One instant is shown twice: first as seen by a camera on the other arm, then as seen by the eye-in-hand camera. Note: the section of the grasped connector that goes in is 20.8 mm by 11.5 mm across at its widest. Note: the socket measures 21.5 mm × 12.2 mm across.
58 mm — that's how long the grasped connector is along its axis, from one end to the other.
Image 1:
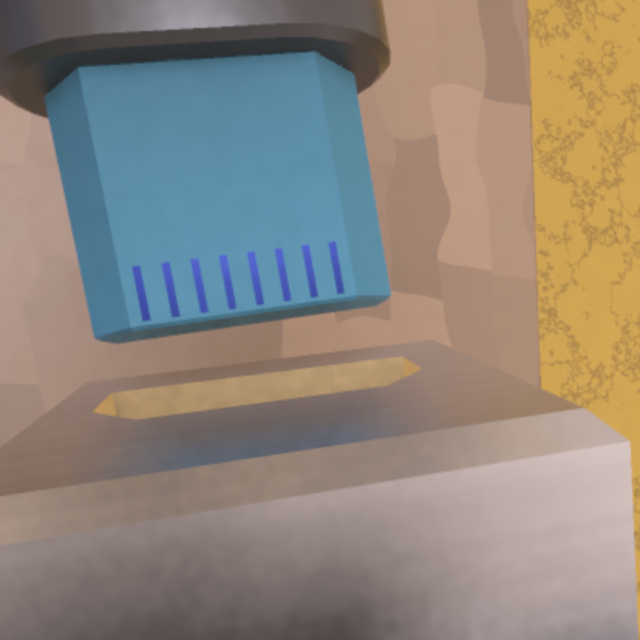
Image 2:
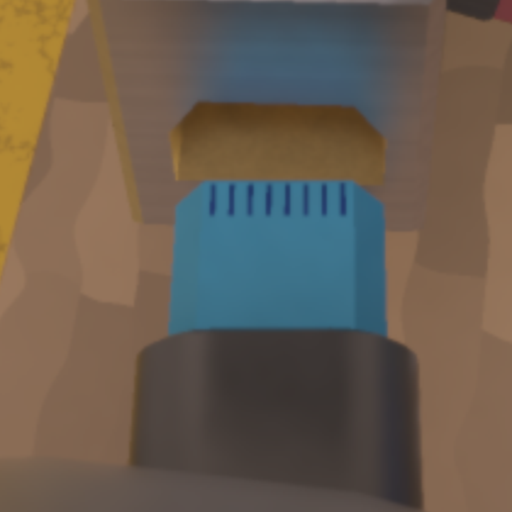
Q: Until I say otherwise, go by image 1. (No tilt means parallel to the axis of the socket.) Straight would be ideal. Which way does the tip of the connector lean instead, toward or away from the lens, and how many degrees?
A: Toward the lens, 8°
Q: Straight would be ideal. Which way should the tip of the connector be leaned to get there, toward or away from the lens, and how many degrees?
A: Away from the lens, 8°
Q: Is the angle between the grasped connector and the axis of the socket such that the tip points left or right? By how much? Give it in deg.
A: 2° right
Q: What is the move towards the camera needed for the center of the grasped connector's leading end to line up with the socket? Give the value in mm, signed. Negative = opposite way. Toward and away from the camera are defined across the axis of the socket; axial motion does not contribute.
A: 5
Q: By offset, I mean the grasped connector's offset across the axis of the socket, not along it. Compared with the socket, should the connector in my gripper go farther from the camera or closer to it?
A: It should go closer to the camera.
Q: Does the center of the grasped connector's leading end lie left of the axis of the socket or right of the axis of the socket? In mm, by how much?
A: 0 mm
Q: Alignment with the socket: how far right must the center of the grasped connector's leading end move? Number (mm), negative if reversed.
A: 0
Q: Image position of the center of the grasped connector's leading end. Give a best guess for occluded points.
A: (250, 319)
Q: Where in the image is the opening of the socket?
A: (264, 386)
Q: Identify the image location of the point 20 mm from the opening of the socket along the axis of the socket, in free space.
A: (217, 73)
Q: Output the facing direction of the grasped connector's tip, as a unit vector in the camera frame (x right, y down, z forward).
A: [0.16, 0.98, 0.10]
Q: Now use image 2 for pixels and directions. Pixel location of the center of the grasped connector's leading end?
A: (280, 208)
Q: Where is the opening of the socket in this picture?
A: (278, 144)
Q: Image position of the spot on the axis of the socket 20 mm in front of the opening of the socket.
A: (265, 314)
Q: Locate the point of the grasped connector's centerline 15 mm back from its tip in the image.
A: (278, 345)
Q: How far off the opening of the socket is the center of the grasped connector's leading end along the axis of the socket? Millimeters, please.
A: 4 mm
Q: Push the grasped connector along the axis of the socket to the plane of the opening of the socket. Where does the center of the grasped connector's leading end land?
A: (283, 176)
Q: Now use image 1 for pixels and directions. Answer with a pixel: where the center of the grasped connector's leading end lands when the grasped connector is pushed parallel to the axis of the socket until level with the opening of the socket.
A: (258, 376)
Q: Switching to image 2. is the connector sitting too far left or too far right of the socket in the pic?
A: too far right
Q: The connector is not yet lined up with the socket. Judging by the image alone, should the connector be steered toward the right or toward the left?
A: Toward the left
